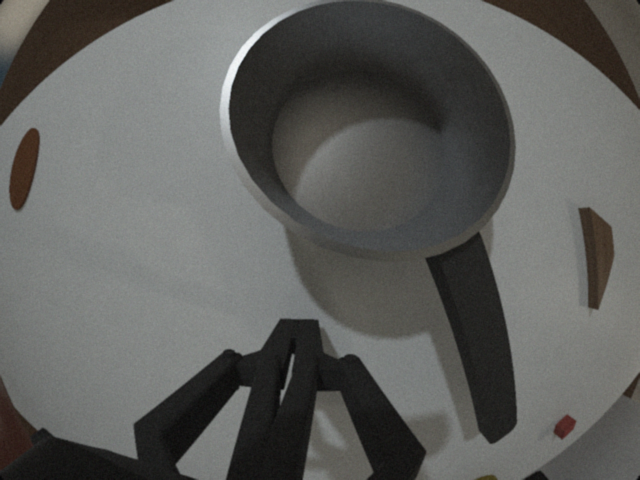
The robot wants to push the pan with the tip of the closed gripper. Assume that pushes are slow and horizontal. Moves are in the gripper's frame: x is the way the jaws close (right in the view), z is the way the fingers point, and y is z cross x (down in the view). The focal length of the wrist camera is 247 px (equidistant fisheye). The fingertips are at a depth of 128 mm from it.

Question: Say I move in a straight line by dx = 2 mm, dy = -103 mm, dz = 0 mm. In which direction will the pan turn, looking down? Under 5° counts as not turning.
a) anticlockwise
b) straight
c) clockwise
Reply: c
